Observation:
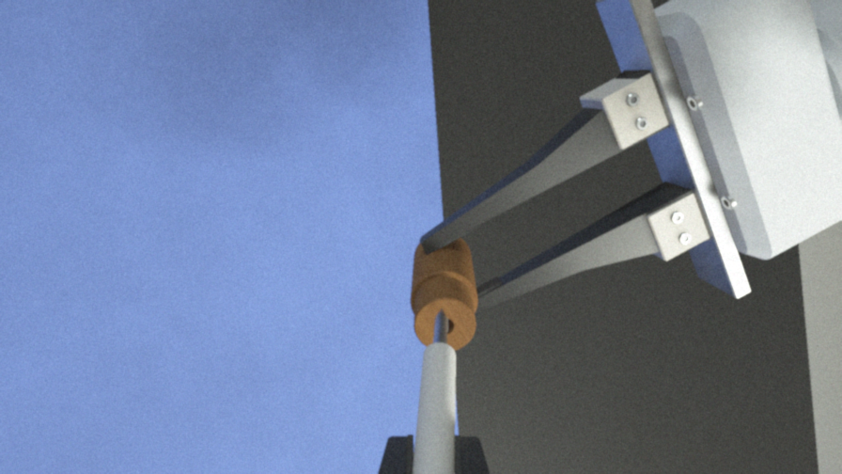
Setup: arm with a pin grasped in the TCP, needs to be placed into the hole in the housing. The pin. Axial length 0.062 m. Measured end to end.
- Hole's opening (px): [444, 326]
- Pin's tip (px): [441, 308]
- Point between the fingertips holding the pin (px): [433, 444]
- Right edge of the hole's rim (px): [454, 325]
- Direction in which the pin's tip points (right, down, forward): [0.06, -0.44, 0.90]
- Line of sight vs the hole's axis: 31°
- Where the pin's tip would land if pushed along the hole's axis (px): [441, 305]
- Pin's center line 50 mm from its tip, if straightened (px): [445, 437]
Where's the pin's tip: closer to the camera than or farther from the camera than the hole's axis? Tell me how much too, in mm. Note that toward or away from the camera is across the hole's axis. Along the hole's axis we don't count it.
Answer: Closer, 6.4 mm
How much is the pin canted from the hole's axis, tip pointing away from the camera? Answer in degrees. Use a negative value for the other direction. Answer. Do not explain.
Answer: -4
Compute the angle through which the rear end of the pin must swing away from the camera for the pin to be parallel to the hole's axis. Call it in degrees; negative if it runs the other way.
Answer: -4
